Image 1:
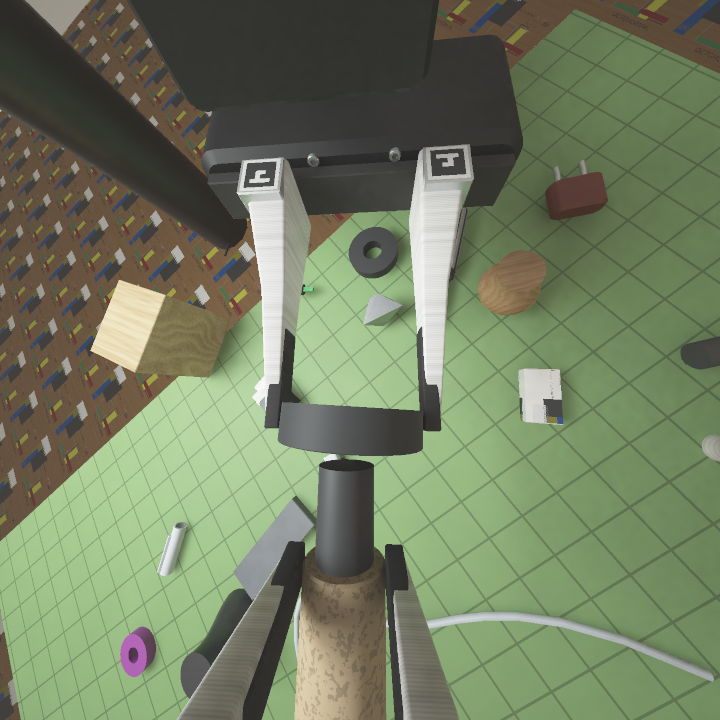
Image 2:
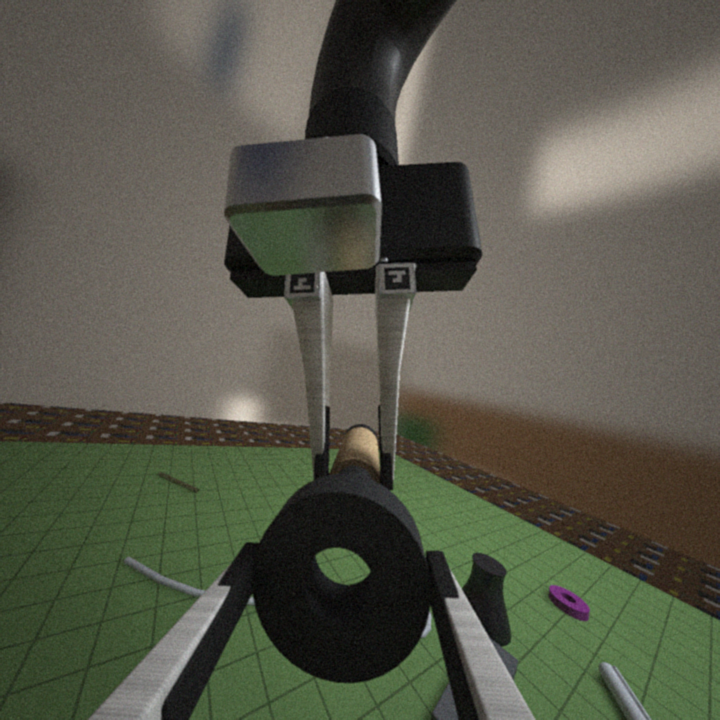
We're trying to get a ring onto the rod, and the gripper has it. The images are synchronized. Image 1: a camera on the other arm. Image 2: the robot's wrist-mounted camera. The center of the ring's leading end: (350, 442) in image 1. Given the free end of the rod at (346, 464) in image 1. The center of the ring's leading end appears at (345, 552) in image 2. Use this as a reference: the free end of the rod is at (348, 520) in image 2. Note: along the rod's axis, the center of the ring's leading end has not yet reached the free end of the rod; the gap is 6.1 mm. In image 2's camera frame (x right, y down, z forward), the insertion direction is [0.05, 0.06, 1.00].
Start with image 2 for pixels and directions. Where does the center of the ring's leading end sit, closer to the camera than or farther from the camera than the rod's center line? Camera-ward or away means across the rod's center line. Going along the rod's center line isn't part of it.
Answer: Farther
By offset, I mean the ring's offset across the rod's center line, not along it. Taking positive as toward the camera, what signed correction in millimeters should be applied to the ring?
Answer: +6.5 mm
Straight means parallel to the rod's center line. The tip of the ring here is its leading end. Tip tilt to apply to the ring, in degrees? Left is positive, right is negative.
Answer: +2°
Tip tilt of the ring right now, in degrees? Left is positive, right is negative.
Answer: -2°
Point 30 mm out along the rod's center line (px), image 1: (348, 372)
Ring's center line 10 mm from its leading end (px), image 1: (352, 413)
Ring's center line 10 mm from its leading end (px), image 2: (339, 578)
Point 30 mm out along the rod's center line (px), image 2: (336, 598)
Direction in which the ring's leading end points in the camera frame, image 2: [0.09, 0.06, 0.99]
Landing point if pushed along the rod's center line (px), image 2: (346, 539)
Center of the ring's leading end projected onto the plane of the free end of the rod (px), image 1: (350, 460)
